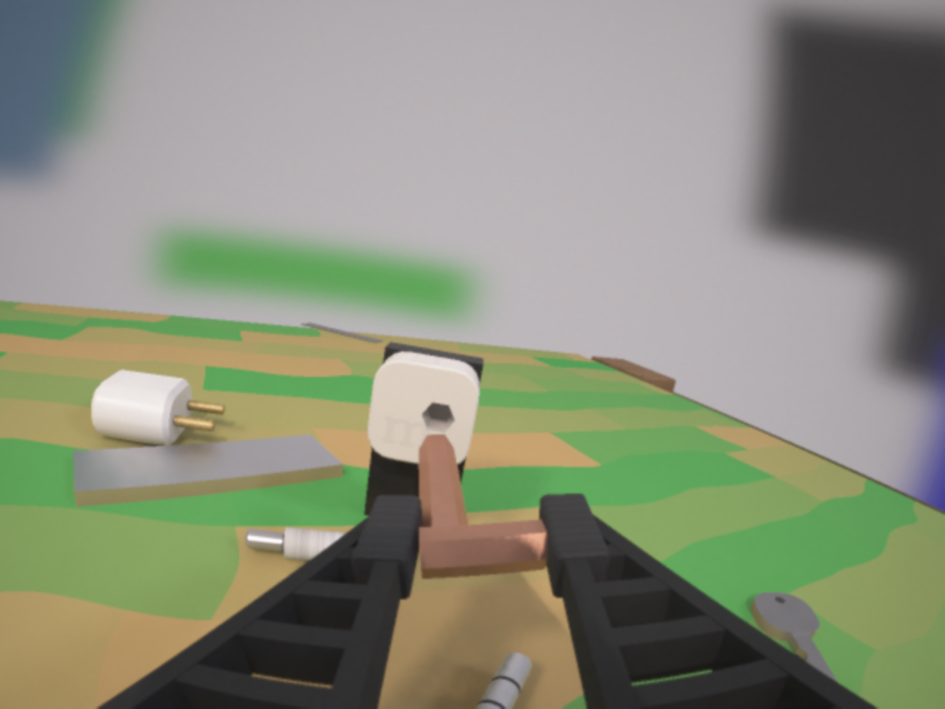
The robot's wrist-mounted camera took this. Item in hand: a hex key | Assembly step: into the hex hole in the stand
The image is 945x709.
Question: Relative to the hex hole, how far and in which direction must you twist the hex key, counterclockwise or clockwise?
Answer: Twist it 11° clockwise.
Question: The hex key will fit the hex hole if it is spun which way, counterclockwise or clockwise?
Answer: clockwise
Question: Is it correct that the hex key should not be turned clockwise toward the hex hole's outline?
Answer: No
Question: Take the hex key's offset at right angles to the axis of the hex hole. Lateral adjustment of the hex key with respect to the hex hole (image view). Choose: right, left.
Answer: Left
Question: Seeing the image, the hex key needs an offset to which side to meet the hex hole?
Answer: The left
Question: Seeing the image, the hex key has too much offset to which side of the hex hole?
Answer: The right
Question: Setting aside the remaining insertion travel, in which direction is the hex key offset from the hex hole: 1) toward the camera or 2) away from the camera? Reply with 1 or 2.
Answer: 2
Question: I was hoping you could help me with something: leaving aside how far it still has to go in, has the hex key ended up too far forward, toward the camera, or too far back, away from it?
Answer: back
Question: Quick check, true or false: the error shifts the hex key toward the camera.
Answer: False
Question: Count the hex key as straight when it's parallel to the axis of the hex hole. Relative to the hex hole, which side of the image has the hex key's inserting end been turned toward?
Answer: Left
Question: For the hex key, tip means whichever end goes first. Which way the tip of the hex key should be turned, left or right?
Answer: It should be turned to the right.
